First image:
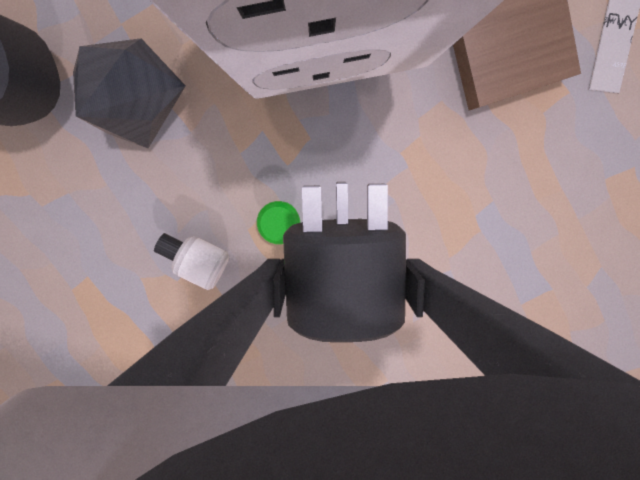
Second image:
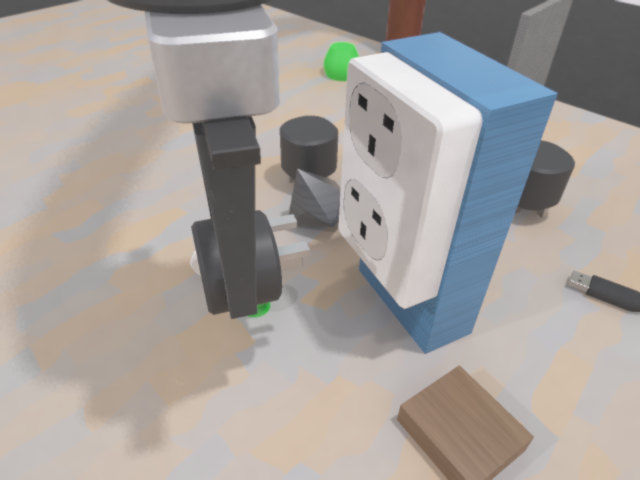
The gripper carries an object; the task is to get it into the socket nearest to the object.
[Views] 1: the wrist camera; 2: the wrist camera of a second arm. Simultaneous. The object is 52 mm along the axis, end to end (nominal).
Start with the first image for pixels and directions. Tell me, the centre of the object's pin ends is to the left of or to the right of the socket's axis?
right

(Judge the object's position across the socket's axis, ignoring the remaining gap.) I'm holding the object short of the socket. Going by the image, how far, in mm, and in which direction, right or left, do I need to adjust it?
0.9 mm, left

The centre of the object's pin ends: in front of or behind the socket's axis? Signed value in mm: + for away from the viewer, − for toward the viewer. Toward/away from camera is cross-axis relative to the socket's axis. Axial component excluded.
4.8

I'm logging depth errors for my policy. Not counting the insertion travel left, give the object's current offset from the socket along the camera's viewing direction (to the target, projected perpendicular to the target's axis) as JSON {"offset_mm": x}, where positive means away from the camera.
{"offset_mm": 4.8}

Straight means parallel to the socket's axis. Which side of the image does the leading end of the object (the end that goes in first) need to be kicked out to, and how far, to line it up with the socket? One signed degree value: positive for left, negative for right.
8°

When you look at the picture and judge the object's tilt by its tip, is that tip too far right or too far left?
The tip is too far right.
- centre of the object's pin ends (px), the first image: (342, 183)
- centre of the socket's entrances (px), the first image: (321, 71)
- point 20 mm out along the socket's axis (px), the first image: (331, 133)
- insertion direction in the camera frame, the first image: [-0.18, -0.97, -0.19]
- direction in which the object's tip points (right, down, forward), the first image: [-0.03, -0.98, -0.19]
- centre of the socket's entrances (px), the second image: (364, 219)
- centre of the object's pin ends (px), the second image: (301, 248)
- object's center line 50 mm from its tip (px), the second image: (203, 268)
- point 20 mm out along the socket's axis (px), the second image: (331, 230)
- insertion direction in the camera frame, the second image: [0.89, -0.29, 0.35]
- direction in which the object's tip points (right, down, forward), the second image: [0.95, -0.19, 0.25]
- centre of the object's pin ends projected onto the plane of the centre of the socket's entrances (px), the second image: (364, 227)
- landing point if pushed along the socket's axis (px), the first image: (324, 74)
